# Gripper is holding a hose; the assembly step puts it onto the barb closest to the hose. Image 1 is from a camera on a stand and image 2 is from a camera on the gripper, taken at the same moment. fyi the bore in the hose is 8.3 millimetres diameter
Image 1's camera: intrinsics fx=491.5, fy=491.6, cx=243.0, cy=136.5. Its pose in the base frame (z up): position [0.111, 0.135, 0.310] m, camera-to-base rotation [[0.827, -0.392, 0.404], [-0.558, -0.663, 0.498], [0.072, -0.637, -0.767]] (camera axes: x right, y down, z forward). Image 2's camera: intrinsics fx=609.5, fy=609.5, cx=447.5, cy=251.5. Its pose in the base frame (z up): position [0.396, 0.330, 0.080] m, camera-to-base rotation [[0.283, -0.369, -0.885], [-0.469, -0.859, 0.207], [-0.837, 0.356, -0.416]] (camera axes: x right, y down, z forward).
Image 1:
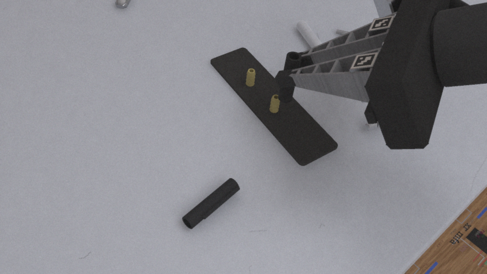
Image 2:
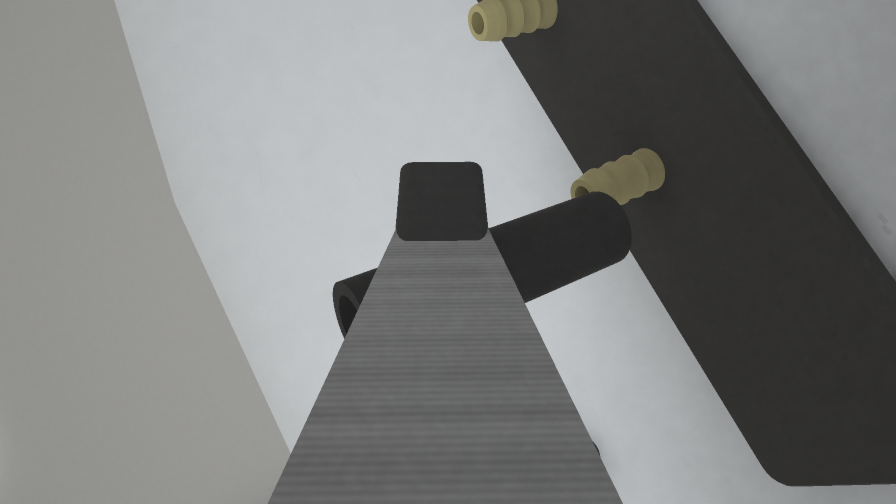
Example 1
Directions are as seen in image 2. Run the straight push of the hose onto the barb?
Not yet. Swing the hose's back end 3° down in the image and 3° away from the camera, pivoting on its leading end. Shift the hose 5.9 mm up in the image and 5.0 mm away from the camera. Then push it straight on.
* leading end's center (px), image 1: x=284, y=98
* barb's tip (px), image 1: x=276, y=97
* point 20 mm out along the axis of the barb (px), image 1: x=279, y=79
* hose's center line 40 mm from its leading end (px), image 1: x=293, y=60
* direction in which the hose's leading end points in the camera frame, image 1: [-0.10, 0.68, 0.72]
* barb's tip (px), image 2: x=583, y=197
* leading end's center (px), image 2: x=603, y=227
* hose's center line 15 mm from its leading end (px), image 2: x=530, y=256
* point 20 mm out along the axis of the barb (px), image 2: x=486, y=238
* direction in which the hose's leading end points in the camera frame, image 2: [0.83, -0.30, 0.46]
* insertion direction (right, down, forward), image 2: [0.84, -0.36, 0.42]
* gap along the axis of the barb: 2.7 mm
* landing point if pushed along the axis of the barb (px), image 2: x=615, y=221
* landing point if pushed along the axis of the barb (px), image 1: x=284, y=100
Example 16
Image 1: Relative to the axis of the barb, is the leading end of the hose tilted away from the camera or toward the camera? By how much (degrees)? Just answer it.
toward, 4°
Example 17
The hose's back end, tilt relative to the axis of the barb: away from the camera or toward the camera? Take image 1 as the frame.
away
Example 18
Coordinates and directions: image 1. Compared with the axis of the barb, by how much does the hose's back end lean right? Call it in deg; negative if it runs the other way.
1
